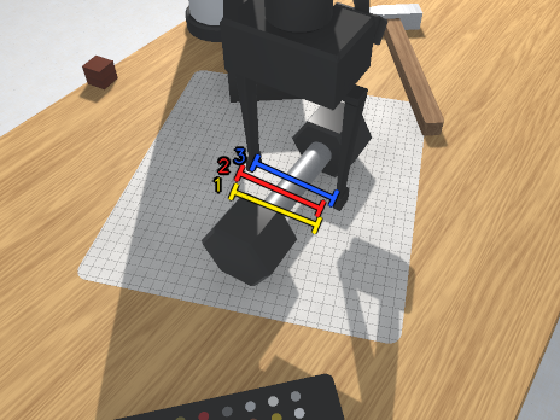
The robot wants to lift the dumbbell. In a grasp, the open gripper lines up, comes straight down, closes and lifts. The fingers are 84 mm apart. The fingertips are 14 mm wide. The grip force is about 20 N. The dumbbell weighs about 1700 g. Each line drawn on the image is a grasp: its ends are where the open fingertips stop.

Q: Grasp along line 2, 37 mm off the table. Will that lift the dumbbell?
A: No
